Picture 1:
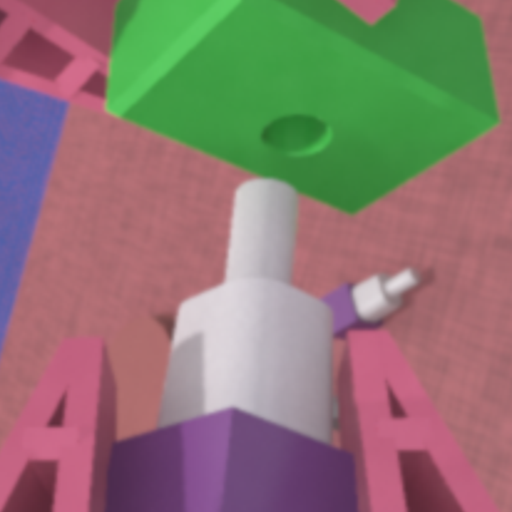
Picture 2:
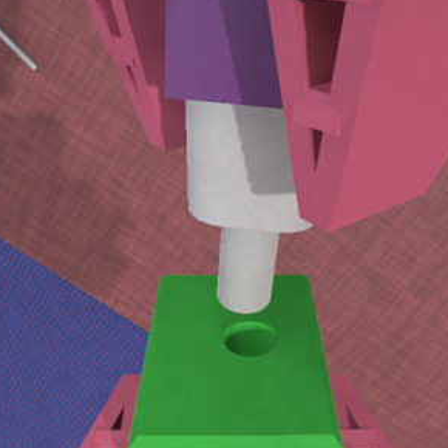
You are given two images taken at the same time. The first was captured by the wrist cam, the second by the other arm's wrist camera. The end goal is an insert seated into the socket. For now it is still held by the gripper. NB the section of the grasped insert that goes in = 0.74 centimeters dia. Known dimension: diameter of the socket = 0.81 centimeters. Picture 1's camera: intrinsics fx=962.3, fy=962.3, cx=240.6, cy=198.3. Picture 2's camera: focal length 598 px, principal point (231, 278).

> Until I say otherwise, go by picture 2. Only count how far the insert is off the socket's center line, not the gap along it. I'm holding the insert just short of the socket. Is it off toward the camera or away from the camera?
It's off toward the camera.
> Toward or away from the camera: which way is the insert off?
Toward the camera
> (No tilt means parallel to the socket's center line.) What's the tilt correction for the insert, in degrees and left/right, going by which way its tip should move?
4° right
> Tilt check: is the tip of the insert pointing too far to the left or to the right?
left
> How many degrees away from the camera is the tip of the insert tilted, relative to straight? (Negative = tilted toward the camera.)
4°
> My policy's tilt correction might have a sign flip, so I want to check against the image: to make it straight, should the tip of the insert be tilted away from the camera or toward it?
The tip should be tilted toward the camera.
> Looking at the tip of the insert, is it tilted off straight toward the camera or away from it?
Away
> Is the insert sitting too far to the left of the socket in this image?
Yes
